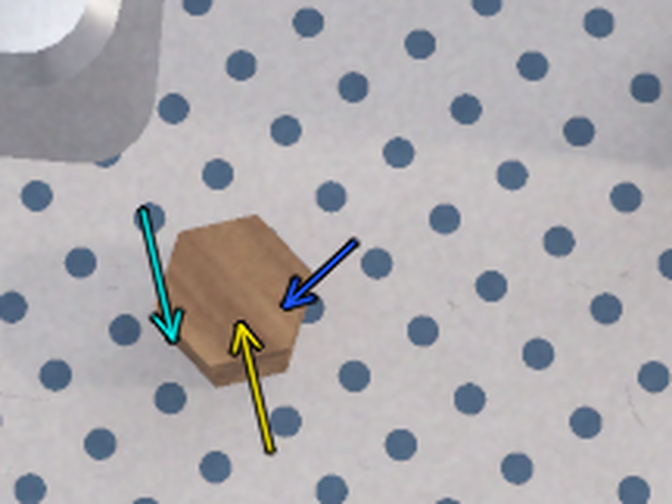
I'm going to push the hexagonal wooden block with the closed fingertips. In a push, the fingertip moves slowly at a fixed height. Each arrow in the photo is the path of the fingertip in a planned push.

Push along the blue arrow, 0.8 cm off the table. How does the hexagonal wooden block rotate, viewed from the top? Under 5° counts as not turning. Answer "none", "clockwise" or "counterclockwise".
clockwise
